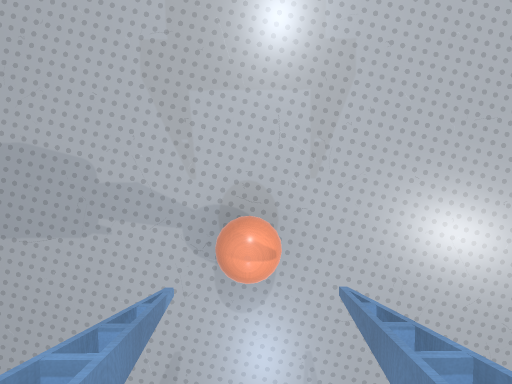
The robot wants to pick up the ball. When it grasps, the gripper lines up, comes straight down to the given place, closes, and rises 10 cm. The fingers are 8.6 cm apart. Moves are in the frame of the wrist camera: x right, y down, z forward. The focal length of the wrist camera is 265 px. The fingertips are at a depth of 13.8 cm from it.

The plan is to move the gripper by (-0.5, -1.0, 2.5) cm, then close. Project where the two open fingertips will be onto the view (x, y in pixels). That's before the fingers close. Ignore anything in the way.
(178, 260) and (317, 259)

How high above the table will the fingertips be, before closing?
5.1 cm

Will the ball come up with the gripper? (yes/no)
no

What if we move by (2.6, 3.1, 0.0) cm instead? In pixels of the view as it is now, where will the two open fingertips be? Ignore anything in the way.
(222, 351) and (387, 350)

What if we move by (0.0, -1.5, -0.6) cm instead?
(169, 267) and (342, 266)

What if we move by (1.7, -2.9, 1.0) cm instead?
(209, 233) and (363, 232)

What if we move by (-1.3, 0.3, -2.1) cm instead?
(129, 316) and (324, 315)
